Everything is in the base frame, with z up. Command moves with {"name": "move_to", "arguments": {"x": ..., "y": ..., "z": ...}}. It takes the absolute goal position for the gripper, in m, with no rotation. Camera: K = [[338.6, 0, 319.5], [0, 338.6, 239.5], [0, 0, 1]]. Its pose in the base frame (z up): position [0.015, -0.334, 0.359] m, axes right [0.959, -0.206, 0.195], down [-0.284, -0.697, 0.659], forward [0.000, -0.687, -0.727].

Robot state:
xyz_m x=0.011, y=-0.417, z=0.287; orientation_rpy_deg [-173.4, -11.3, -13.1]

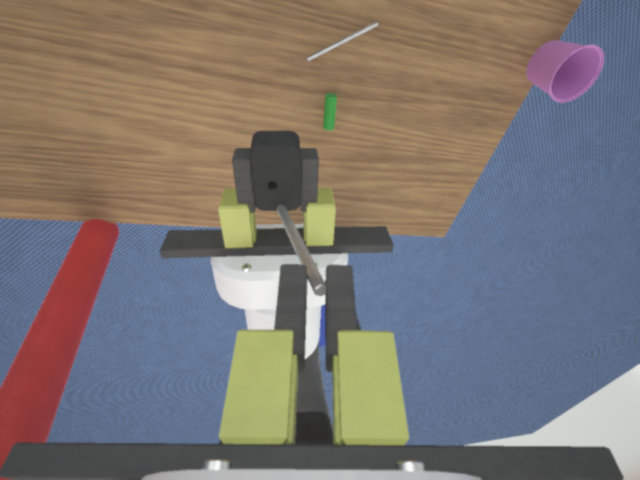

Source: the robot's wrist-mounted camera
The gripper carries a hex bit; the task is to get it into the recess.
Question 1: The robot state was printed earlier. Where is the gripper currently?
x=0.011, y=-0.417, z=0.287

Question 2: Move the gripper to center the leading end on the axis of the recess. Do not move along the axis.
{"name": "move_to", "arguments": {"x": 0.011, "y": -0.404, "z": 0.287}}
